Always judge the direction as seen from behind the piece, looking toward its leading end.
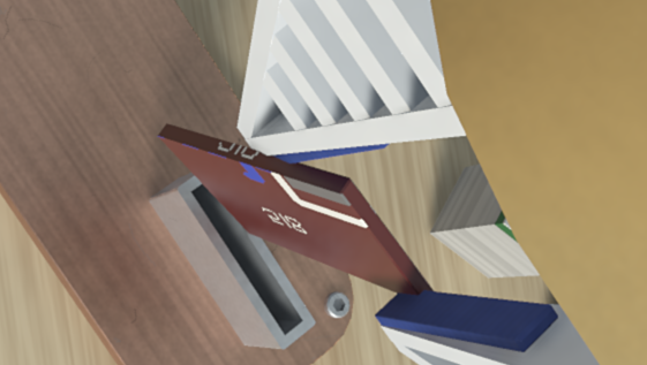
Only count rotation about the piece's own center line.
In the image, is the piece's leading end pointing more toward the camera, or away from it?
Away

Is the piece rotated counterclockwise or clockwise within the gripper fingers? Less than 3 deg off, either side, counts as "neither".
Counterclockwise

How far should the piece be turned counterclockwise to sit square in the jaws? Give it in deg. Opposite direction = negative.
-16
